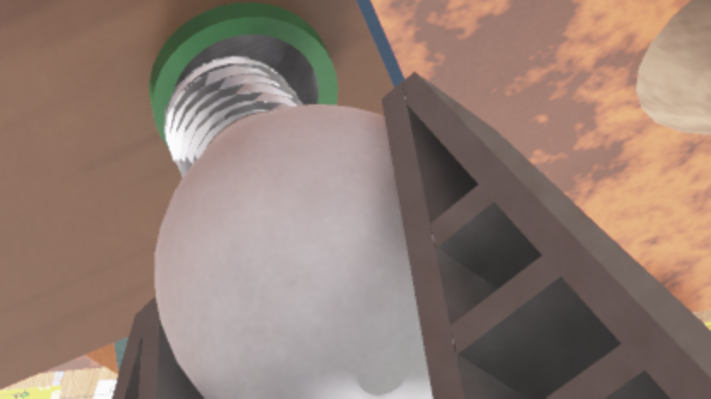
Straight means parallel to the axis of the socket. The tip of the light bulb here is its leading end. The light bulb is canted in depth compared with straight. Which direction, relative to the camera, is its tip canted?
Away from the camera

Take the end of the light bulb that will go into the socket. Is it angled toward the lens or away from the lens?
Away from the lens

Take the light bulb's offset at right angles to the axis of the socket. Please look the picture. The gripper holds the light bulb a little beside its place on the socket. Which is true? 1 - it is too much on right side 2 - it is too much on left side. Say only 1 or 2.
2

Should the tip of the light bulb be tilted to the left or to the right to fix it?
The tip should be tilted to the right.

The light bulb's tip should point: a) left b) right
b

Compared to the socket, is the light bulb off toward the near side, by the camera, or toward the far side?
Toward the far side, 0.7 mm.

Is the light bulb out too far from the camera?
Yes

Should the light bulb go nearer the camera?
Yes
